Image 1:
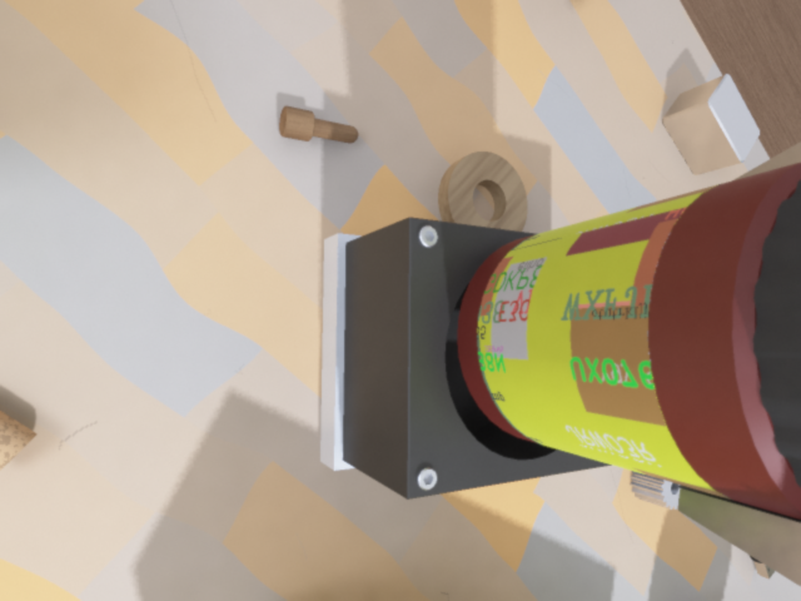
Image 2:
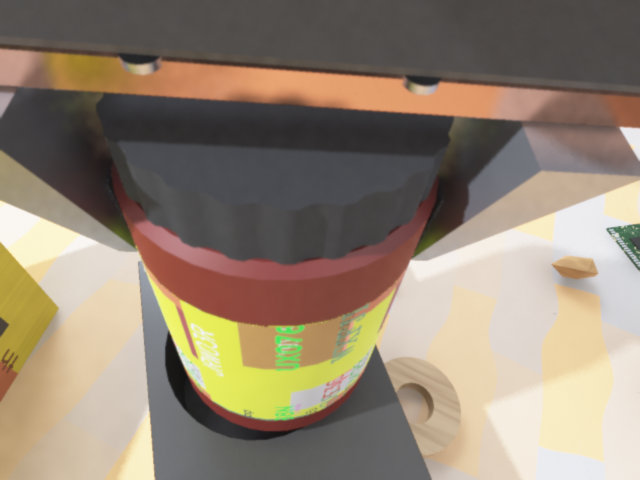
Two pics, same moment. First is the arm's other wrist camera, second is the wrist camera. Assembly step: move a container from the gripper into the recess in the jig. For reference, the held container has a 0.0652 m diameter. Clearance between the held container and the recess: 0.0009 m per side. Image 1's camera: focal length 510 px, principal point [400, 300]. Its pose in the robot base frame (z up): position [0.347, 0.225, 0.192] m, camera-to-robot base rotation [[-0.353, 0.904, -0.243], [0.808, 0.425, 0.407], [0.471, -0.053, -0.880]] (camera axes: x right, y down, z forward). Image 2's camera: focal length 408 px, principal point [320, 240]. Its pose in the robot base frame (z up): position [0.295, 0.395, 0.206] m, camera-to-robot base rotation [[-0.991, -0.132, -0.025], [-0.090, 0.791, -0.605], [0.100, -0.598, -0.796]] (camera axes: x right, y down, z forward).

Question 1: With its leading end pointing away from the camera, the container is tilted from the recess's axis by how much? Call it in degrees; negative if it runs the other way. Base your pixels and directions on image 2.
-4
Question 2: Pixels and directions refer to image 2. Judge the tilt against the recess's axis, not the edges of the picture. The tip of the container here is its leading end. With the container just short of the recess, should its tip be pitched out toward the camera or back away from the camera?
Back away from the camera
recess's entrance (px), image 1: [530, 355]
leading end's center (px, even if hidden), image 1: [540, 337]
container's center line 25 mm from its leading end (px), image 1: [600, 337]
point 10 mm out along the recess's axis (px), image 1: [553, 356]
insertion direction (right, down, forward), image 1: [-0.47, 0.05, 0.88]
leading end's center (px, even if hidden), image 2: [278, 336]
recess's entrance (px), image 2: [261, 339]
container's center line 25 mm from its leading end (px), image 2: [278, 299]
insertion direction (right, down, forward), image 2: [-0.10, 0.60, 0.80]
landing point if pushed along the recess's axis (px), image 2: [277, 339]
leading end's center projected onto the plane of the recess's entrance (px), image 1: [534, 337]
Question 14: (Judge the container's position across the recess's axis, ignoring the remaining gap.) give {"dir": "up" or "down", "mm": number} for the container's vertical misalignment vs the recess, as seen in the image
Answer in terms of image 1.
{"dir": "up", "mm": 5.9}
